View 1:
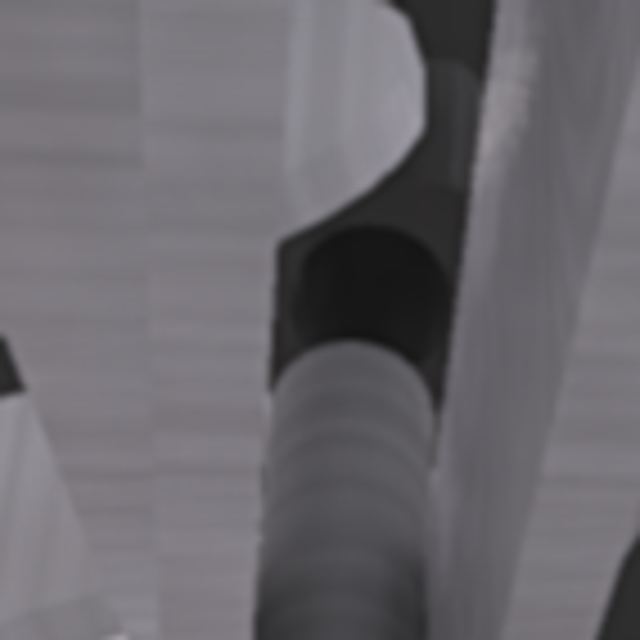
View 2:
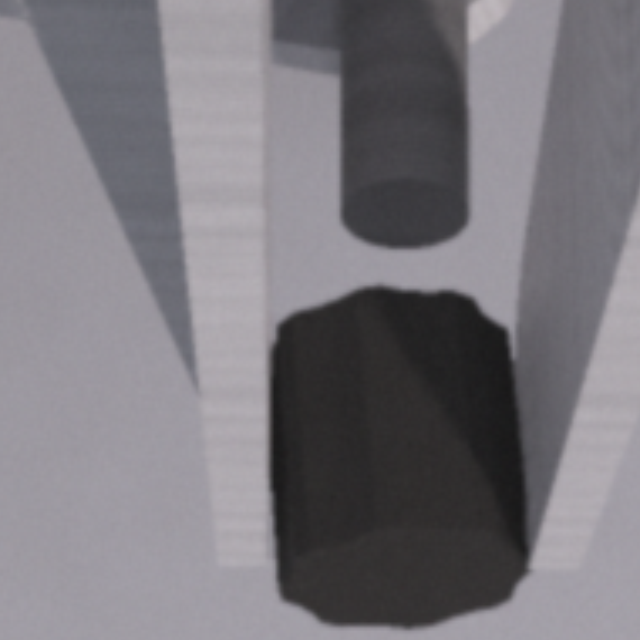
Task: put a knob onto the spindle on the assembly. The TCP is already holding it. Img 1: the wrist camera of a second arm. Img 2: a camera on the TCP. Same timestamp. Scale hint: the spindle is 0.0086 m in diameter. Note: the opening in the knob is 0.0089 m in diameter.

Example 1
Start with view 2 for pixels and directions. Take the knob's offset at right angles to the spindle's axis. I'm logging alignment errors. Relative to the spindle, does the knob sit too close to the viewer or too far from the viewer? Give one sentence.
It sits too far from the viewer.

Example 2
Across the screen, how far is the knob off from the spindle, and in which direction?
1.3 mm to the left

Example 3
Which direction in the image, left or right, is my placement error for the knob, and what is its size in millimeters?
Left, 1.3 mm

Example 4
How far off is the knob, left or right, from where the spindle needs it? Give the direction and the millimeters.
1.3 mm left

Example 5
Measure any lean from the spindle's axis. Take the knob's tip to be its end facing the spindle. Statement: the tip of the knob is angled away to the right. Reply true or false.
false
